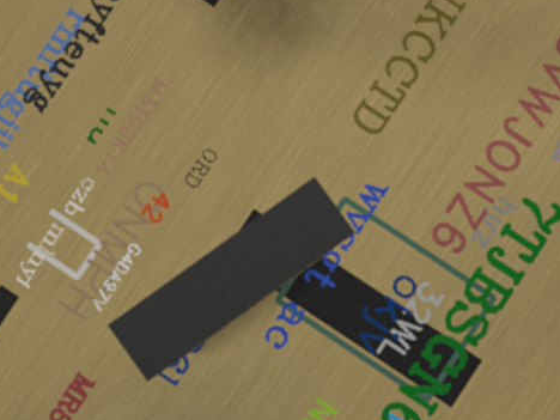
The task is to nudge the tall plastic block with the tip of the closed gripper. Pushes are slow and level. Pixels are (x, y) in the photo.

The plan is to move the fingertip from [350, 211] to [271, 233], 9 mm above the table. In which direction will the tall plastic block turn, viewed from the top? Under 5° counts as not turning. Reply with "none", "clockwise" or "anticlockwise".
anticlockwise
